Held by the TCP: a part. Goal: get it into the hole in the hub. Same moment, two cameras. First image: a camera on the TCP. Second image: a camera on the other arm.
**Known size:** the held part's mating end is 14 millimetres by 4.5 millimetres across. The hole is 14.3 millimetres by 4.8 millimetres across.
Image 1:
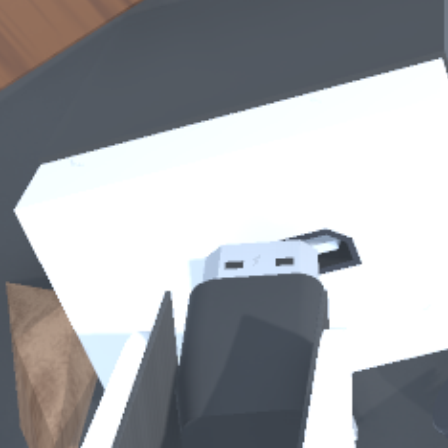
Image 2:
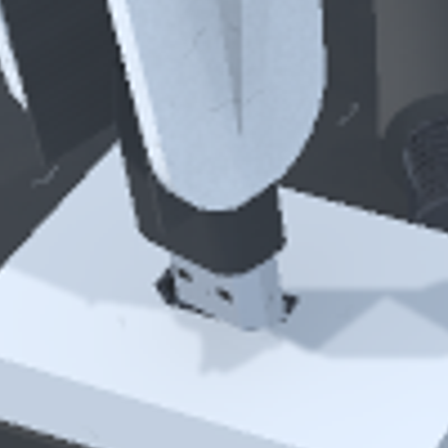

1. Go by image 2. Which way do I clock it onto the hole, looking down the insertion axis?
Counterclockwise
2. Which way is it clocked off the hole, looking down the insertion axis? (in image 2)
Clockwise
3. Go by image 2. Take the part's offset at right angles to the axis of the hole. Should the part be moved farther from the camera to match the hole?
Yes
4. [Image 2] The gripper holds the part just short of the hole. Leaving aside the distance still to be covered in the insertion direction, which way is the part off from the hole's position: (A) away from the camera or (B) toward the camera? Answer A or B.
B
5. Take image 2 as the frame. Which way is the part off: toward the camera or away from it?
Toward the camera, 5 mm.
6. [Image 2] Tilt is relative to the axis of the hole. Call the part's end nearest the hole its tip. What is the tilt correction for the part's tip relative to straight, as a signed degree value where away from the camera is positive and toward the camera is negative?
+6°
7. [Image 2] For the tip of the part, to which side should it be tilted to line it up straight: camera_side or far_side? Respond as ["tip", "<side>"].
["tip", "far_side"]
